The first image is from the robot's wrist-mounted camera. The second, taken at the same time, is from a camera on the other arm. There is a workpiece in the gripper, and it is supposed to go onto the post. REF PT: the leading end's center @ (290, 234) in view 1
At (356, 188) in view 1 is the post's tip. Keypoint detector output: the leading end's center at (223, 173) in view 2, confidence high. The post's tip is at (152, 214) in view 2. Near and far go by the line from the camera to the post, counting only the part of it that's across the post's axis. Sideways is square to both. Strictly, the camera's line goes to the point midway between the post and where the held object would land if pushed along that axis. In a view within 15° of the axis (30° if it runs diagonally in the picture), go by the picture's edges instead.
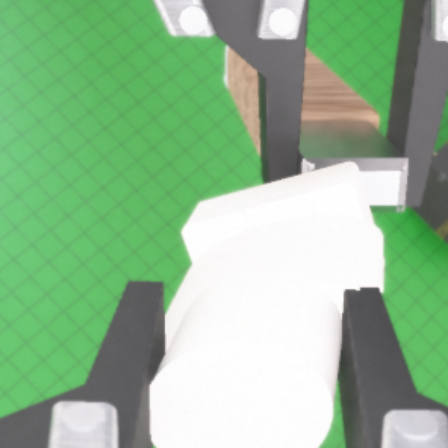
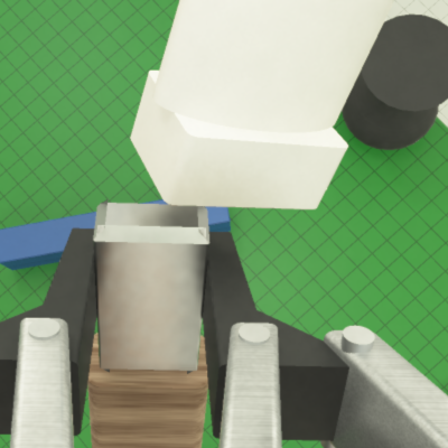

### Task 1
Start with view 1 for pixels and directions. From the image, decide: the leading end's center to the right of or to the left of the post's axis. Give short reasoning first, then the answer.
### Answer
Leading end at (290, 234), post at (356, 188)
Gap along the axis ≈ 4.1 mm
Pushed straight on, it lands at (287, 227)
Its miss has a component of 79.2 px to the left
Scale that way ≈ 5.45 px/mm
Offset = 79.2 / 5.45 = 14.5 mm
=> left

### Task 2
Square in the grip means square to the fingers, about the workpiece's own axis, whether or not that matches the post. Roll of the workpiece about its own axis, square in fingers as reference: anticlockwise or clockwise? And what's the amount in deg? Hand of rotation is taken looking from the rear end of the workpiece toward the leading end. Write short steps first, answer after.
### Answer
Across its leading end, its midline runs from (213, 254) to (371, 213)
Square in the fingers, that would run from (208, 228) to (374, 240)
So it's rolled about 19° anticlockwise
=> anticlockwise, 19°

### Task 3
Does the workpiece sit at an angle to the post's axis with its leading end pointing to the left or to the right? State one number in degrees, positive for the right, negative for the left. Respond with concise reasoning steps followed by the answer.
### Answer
Leading end at (290, 234)
50 mm back along its center line: (251, 362)
If it were straight, that would be at (342, 351)
The difference has a component of 83.7 px to the left
At about 7.36 px/mm, that's 83.7 / 7.36 = 11.4 mm
Its rear end leans asin(11.4 / 50) = 13° that way, so its leading end points to the right
=> 13

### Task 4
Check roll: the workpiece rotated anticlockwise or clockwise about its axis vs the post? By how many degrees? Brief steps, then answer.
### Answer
Across its leading end, its midline runs from (213, 254) to (371, 213)
Matched to the post, that would run from (208, 228) to (374, 240)
So it's rolled about 19° anticlockwise
=> anticlockwise, 19°
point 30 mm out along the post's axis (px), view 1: (395, 241)
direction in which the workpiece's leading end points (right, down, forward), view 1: [0.13, -0.45, 0.88]
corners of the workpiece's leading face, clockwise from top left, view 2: (127, 136), (270, 146), (319, 210), (165, 206)
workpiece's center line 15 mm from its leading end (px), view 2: (252, 97)
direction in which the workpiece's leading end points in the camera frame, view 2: [-0.27, 0.74, 0.62]
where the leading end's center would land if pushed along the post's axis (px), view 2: (221, 192)

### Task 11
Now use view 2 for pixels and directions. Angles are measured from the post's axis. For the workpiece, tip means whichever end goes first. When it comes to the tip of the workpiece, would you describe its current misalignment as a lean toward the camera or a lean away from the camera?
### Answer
Toward
